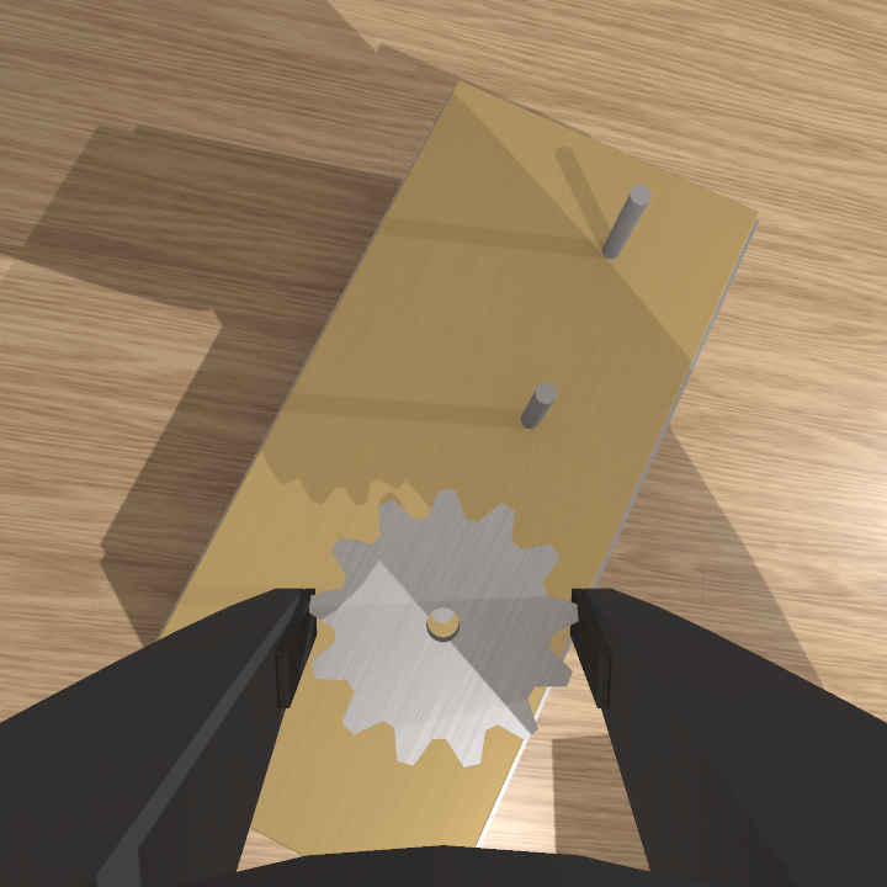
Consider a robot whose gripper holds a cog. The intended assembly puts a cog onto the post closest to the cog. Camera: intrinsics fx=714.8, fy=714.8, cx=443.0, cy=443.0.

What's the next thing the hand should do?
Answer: It's lined up and straight, so guide it straight on.
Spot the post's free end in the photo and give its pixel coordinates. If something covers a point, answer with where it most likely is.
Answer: (442, 611)
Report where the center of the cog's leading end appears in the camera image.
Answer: (443, 621)
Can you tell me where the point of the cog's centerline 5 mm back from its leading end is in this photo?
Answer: (443, 623)
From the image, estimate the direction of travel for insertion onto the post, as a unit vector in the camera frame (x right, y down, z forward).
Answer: [0.00, 0.16, 0.99]
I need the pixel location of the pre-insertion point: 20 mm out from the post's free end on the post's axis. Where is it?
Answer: (442, 618)
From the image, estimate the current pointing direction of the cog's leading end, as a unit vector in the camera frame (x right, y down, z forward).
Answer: [0.00, 0.16, 0.99]
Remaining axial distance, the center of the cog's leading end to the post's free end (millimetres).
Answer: Hard to tell when looking along the axis: probably 13 to 30 mm. A side view would help.
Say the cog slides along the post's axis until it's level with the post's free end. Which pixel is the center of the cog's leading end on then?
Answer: (443, 610)
